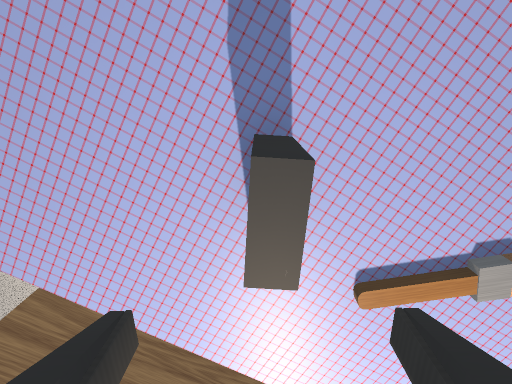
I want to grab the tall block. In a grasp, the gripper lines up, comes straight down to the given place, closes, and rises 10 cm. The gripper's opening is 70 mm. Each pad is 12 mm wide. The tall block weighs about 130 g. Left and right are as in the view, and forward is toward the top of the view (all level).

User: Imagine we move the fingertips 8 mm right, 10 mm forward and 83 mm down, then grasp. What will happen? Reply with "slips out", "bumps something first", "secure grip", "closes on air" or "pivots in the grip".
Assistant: secure grip

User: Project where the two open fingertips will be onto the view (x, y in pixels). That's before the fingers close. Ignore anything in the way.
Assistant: (212, 194) and (339, 192)

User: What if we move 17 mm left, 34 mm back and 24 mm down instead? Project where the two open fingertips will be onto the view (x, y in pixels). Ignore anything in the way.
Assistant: (131, 347) and (306, 345)

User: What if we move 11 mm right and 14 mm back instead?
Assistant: (179, 364) and (421, 363)

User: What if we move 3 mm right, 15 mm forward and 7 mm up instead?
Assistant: (129, 298) and (430, 294)
